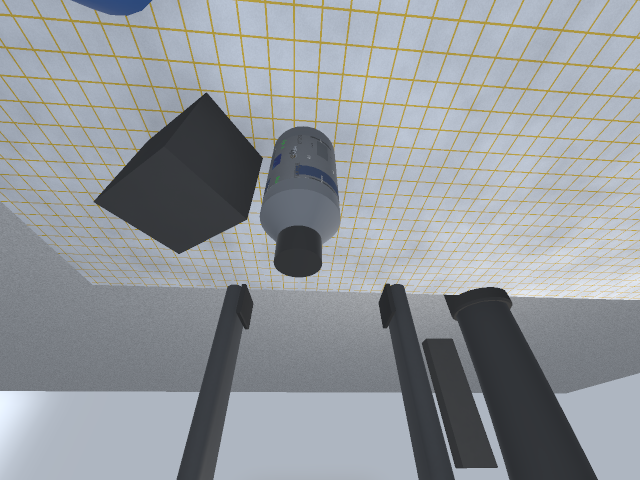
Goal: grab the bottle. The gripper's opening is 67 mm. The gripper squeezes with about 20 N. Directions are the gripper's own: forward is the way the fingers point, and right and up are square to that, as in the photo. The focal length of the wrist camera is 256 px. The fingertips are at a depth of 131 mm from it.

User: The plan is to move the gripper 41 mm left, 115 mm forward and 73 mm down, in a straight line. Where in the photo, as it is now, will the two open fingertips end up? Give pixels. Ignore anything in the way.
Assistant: [242, 230] and [308, 230]

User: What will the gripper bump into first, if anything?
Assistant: Nothing
